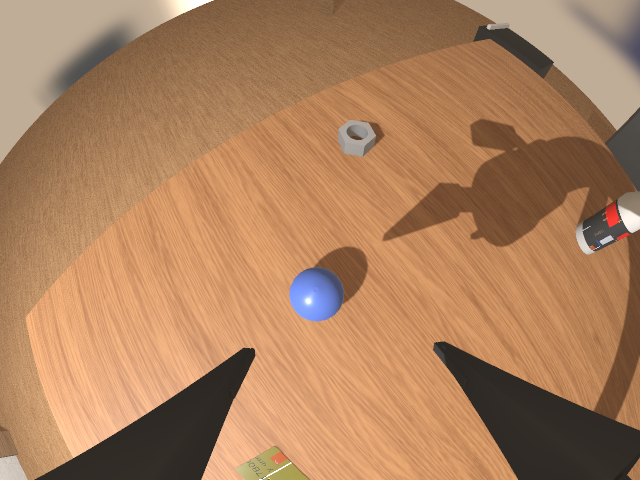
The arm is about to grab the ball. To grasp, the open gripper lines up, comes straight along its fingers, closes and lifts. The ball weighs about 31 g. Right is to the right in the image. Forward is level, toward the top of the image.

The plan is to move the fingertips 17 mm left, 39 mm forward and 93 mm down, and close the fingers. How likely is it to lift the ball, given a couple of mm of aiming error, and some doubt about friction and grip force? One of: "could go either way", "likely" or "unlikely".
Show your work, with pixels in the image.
Open fingertips: [265, 298] and [368, 297]
Their height above the table: 25 mm
Way in: clear.
The fingers overlap it by 19 mm from their tips.
Width at the pads: 44 mm
Once gripped, the pads press on it about 15° from head-on.
Weight: about 31 g
Center of mass: [316, 294]
The pads can hold that.
Answer: likely
